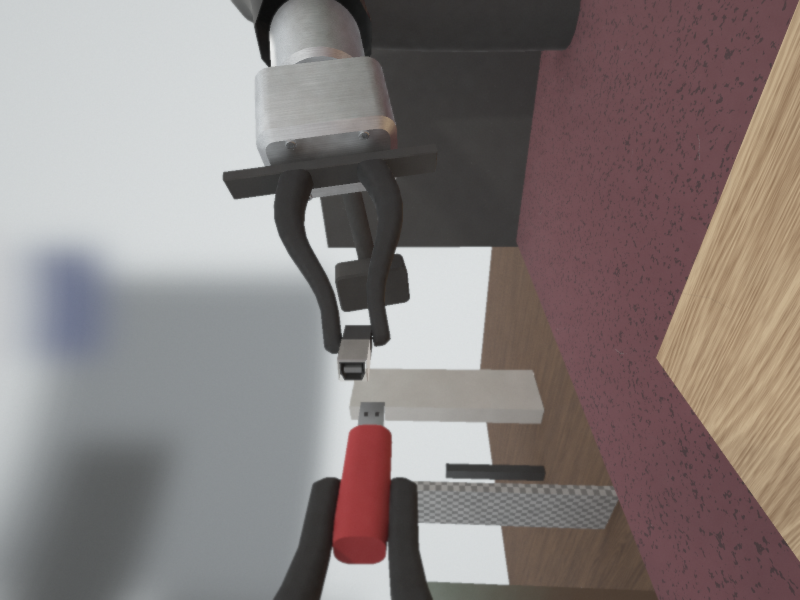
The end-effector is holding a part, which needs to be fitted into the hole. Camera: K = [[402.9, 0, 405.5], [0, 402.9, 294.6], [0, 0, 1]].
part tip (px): (373,409)
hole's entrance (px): (352,371)
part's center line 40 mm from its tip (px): (361,527)
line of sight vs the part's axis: 44°
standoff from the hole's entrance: 16.0 mm
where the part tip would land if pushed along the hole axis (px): (376,378)
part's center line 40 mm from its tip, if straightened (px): (361,527)
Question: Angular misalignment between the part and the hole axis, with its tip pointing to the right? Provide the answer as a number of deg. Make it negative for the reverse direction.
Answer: 0
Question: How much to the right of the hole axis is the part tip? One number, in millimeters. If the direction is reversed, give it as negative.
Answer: 9.0
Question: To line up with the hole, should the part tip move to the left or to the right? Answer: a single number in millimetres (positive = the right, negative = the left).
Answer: -9.0
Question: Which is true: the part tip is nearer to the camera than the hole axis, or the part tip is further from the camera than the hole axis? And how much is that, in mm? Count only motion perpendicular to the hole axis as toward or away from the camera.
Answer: further, 1.9 mm
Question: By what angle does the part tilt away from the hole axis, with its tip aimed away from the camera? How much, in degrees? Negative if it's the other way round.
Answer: 0
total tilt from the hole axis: 0°
